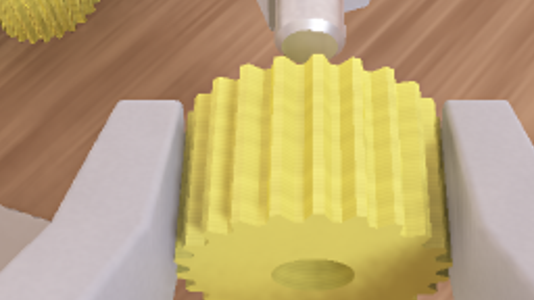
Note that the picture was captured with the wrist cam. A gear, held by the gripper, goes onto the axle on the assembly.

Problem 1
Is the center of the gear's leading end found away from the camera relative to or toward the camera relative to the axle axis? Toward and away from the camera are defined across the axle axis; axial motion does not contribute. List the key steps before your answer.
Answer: Leading end at [313, 131], axle at [309, 47]
Gap along the axis ≈ 11.9 mm
Pushed straight on, it lands at [313, 58]
Its miss has a component of 11.2 px away from the camera
Scale that way ≈ 4.52 px/mm
Offset = 11.2 / 4.52 = 2.5 mm
=> Away

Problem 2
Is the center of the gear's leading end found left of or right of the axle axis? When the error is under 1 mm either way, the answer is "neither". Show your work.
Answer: Leading end at [313, 131], axle at [309, 47]
Gap along the axis ≈ 11.9 mm
Pushed straight on, it lands at [313, 58]
Its miss has a component of 3.5 px right
Scale that way ≈ 7.34 px/mm
Offset = 3.5 / 7.34 = 0.5 mm
=> neither

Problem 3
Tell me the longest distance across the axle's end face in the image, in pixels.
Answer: 56 px

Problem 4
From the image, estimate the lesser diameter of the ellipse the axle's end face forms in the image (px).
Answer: 35 px

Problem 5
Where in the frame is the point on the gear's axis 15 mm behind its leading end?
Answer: [313, 236]

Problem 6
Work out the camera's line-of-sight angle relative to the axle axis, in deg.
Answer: 52 deg

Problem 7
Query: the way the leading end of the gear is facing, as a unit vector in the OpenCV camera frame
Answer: [0.00, -0.81, 0.58]

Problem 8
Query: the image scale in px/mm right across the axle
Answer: 7.4

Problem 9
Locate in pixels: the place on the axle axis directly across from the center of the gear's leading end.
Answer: [309, 120]

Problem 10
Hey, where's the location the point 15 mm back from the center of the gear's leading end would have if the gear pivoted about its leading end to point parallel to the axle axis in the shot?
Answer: [313, 236]
